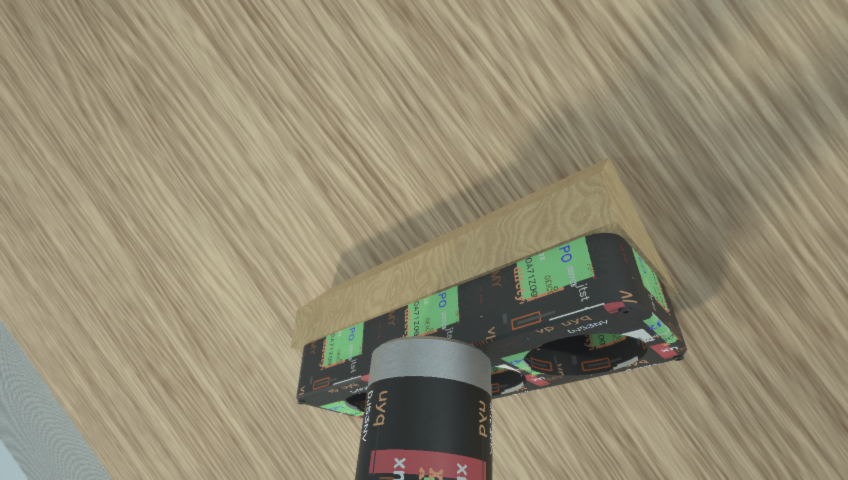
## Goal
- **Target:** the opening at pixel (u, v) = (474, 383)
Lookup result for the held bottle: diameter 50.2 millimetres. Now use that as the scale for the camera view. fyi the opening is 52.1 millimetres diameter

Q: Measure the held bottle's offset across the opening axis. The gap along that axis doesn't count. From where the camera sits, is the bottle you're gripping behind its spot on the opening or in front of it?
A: In front
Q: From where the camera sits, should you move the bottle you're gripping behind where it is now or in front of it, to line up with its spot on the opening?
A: Behind
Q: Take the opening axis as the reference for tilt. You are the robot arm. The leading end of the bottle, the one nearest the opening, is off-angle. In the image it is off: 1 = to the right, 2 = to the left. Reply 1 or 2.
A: 1
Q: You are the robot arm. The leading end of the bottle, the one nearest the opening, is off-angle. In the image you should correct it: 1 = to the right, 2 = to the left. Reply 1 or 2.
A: 2
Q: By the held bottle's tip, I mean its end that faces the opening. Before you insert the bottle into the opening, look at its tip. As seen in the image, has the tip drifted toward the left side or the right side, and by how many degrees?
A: The right side, 4 degrees
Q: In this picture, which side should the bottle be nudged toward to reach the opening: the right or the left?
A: It should be nudged toward the right.
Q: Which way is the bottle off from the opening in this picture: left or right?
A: left
